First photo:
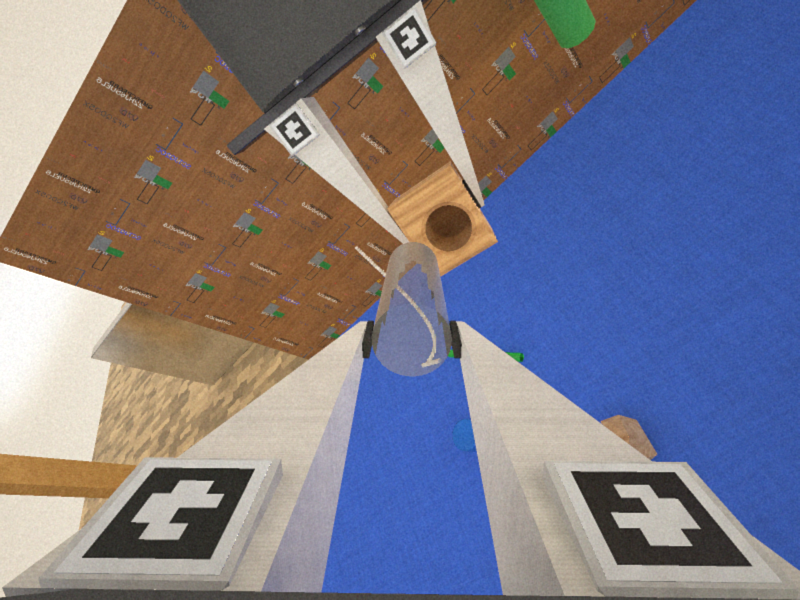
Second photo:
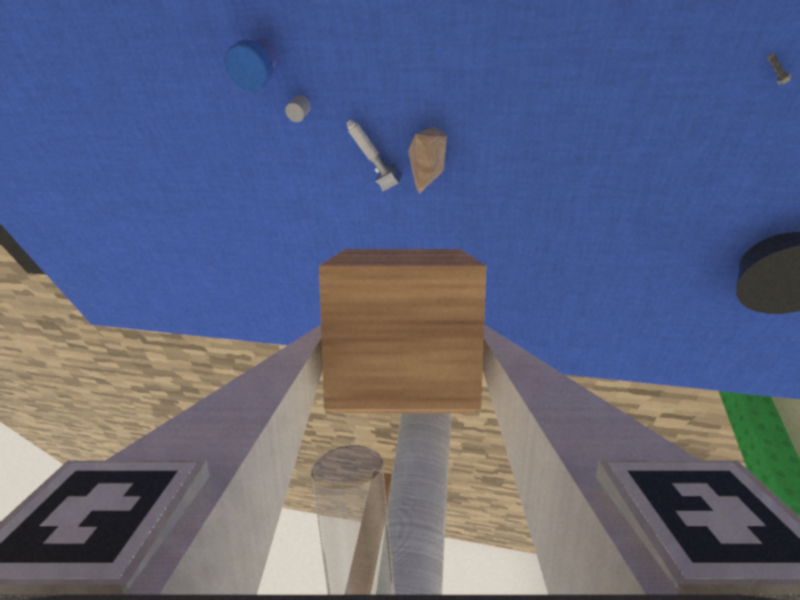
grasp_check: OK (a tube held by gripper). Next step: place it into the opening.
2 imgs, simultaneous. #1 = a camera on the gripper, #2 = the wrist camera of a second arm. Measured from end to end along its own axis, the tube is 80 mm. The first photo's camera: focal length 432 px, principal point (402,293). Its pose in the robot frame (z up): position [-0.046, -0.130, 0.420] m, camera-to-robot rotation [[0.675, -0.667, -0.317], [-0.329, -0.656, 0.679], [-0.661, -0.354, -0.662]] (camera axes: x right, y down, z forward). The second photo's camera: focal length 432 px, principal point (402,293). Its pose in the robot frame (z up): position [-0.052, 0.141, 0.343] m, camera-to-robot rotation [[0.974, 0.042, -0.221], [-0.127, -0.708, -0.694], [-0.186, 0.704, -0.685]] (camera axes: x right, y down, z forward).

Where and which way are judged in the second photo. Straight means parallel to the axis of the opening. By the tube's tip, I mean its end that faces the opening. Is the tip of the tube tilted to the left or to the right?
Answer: The tip is tilted to the left.
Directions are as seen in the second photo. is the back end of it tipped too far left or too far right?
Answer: right
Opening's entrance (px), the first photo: (448,229)
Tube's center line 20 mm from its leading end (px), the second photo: (353,518)
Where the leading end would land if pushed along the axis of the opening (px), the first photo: (417,250)
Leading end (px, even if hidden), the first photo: (413,265)
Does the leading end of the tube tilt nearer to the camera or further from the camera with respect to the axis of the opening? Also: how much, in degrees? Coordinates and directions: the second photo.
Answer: 1° nearer
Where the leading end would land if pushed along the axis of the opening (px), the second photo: (344,377)
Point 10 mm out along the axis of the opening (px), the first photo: (448,233)
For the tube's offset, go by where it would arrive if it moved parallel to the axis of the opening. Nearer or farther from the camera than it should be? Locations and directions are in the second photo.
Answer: farther
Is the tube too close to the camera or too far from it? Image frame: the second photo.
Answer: Too far
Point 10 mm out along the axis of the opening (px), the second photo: (408,408)
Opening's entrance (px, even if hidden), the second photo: (408,378)
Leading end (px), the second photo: (347,463)
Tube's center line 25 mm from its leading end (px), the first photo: (412,281)
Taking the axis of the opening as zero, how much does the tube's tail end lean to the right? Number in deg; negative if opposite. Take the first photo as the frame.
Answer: 4
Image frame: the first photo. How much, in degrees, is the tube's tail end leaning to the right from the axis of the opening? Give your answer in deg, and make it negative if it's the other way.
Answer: 4
